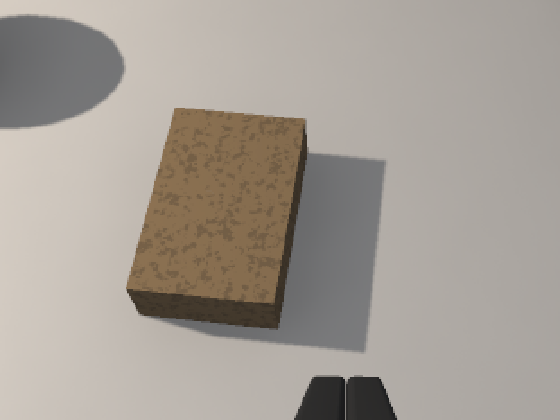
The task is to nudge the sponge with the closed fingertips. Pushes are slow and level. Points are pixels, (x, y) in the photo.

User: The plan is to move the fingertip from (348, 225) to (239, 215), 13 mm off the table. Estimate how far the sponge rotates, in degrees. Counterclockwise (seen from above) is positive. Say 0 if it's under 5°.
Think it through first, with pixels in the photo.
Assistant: In the photo, it goes mostly left.
The center of mass is at (224, 214).
The push's line passes through the center of mass.
Pushing left, through the center of mass, slides it with almost no turn.
Answer: 0
